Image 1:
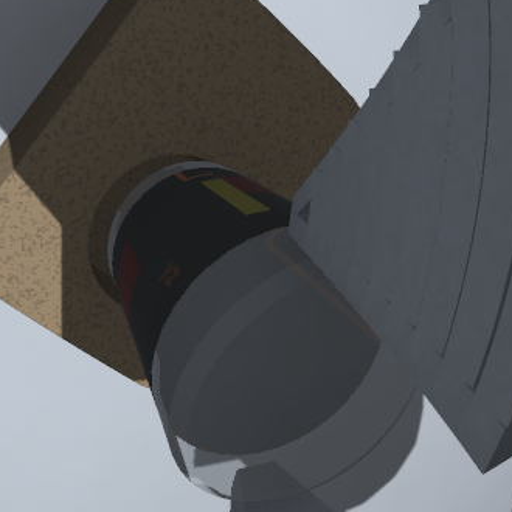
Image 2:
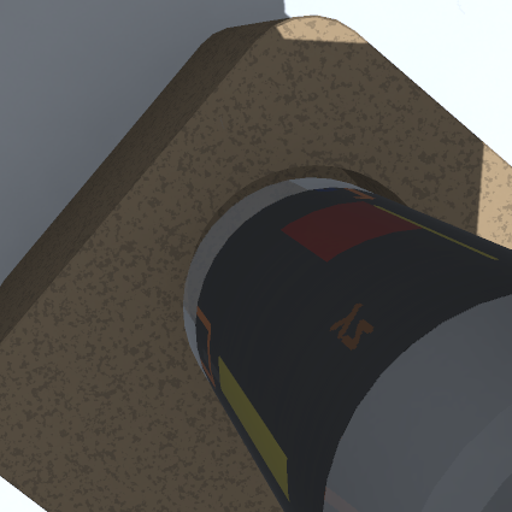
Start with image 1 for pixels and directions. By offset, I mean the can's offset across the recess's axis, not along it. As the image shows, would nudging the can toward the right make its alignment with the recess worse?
Yes
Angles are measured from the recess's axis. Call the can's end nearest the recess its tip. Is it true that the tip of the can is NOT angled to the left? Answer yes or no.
yes
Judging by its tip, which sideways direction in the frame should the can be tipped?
Left
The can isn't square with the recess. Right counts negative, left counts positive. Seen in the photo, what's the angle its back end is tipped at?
5°
